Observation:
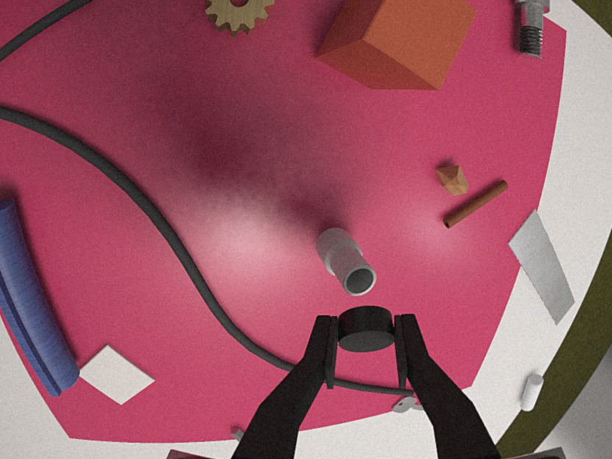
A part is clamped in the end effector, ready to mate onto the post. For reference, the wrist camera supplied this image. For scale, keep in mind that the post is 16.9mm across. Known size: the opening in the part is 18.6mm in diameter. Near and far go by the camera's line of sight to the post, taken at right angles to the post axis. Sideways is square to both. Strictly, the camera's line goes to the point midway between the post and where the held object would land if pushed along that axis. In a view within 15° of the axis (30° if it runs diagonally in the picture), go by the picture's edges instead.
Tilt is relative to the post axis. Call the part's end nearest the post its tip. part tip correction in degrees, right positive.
-25
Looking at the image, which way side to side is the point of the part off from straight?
Right
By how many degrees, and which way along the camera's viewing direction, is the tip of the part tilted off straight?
16° toward the camera
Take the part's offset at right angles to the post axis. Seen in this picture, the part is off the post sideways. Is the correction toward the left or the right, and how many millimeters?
Toward the right, 7.6 mm
